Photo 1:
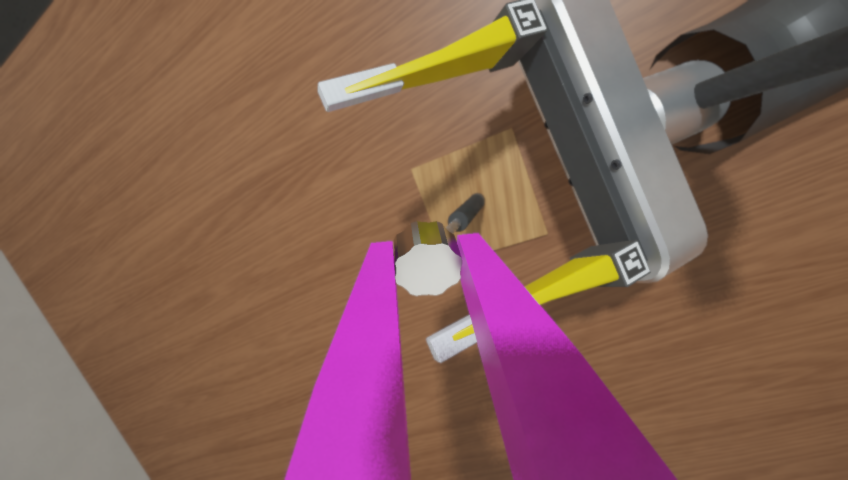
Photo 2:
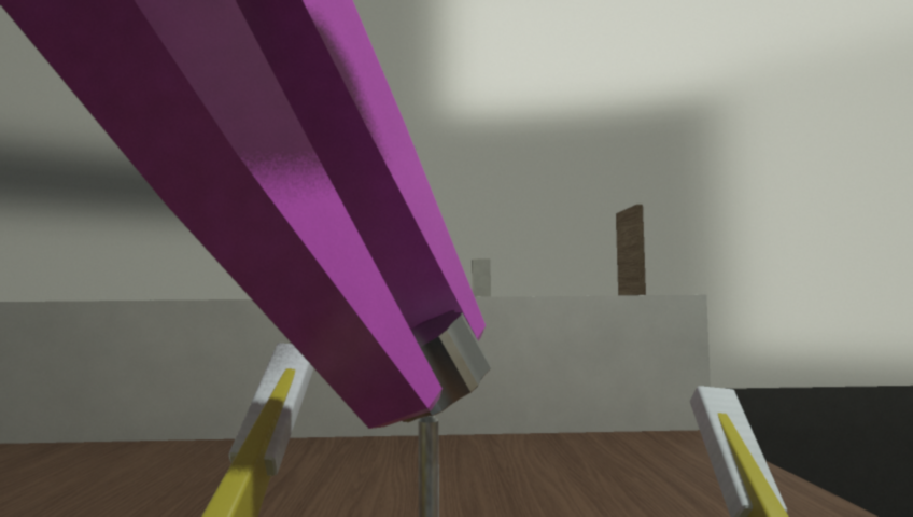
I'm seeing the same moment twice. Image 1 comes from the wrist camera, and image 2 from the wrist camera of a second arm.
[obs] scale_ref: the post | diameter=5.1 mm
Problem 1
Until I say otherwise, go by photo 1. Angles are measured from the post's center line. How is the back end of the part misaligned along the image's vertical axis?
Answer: Tilted down
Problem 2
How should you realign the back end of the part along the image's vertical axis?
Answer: Tilt it up
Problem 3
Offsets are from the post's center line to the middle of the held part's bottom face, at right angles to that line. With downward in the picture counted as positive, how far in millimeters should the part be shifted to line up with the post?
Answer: +4.5 mm
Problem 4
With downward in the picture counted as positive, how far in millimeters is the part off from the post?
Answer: -4.5 mm
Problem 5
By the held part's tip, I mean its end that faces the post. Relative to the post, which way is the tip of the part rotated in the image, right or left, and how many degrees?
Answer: Left, 21 degrees
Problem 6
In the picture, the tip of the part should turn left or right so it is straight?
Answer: right
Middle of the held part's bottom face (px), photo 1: (424, 246)
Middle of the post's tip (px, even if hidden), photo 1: (429, 252)
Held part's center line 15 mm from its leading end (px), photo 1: (428, 270)
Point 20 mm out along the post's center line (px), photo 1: (415, 267)
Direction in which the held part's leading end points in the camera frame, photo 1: [-0.11, -0.58, 0.80]
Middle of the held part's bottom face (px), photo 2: (444, 389)
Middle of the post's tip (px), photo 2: (428, 415)
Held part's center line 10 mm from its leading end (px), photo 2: (424, 355)
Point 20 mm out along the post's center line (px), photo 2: (427, 334)
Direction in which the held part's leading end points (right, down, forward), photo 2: [0.48, 0.87, 0.11]
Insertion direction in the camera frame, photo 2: [0.01, 1.00, -0.07]
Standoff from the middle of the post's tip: 6.6 mm
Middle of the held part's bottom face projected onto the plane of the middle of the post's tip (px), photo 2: (444, 417)
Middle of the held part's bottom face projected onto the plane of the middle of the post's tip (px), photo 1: (428, 242)
